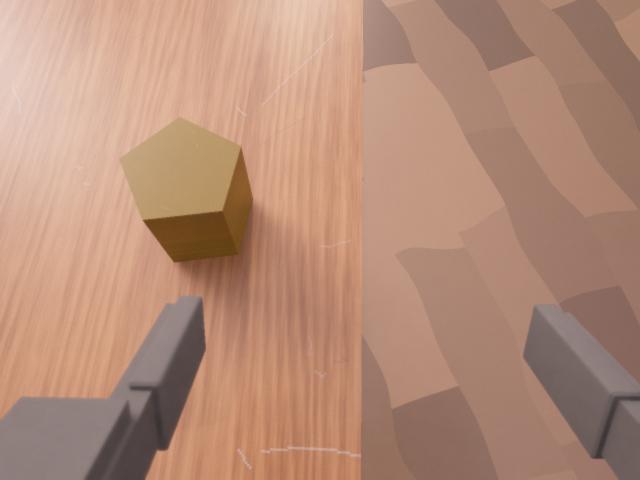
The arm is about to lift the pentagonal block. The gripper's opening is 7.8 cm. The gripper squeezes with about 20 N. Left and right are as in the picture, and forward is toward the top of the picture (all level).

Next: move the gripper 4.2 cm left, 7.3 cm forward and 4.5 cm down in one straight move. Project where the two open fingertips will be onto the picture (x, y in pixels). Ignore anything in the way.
(139, 164) and (339, 170)

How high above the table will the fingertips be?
1.9 cm

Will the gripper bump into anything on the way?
Yes.

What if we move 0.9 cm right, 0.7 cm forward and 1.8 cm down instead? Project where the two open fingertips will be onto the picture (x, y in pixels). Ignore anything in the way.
(253, 314) and (529, 321)
